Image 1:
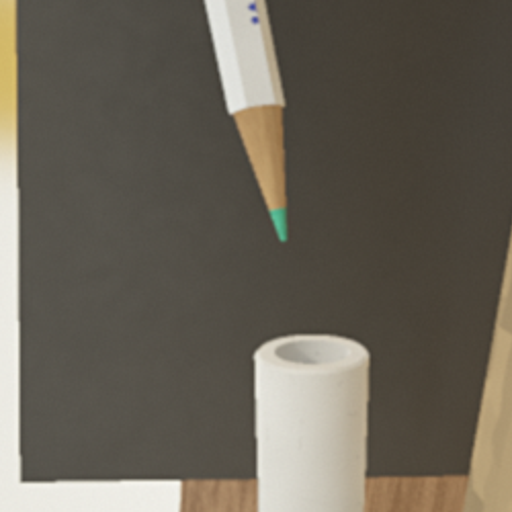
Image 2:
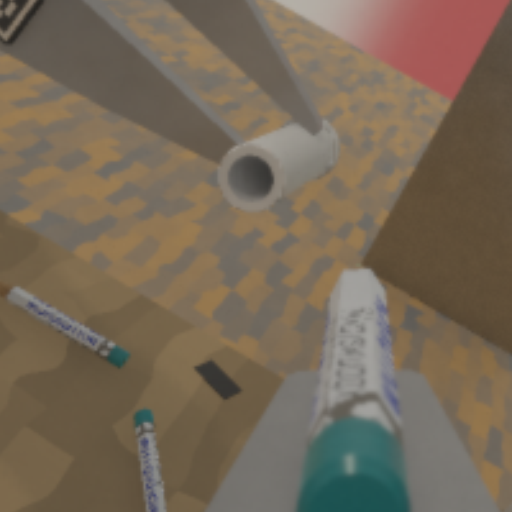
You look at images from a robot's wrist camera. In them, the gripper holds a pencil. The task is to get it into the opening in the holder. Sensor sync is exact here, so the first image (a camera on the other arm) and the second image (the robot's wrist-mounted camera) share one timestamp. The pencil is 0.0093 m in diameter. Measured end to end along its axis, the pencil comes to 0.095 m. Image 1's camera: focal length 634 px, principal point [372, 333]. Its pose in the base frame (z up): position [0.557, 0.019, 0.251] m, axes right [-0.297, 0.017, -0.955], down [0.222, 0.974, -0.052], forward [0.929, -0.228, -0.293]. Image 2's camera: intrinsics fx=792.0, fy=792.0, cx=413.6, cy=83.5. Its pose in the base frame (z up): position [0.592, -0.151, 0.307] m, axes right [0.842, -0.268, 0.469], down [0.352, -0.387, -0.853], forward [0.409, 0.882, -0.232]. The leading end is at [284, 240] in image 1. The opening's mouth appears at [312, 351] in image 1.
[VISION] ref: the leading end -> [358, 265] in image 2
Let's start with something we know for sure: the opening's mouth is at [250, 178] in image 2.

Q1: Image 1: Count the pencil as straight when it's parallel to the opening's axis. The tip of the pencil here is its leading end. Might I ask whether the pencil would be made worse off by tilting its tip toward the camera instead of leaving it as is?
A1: Yes

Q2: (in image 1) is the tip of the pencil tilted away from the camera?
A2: no
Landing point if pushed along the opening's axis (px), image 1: [284, 298]
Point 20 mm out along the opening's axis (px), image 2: [215, 198]

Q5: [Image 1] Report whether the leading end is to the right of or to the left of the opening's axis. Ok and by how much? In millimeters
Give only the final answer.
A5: Left, 4 mm

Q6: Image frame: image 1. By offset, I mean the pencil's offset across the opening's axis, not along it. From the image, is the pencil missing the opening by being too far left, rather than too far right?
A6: Yes
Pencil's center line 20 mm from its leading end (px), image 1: [259, 121]
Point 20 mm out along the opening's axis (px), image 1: [312, 201]
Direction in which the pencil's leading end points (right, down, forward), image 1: [0.17, 0.96, 0.21]
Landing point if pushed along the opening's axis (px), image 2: [368, 251]

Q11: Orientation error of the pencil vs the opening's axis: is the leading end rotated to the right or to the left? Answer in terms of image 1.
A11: Right

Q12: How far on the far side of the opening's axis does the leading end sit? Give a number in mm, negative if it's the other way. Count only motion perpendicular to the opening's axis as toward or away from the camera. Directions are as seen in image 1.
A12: 30

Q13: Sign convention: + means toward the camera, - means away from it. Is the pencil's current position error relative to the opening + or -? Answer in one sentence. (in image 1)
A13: The error is -.

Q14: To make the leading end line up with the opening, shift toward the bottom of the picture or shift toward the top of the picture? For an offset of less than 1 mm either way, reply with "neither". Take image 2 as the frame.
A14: Up

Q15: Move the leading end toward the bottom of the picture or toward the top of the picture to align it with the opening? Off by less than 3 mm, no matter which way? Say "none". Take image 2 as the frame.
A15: Up
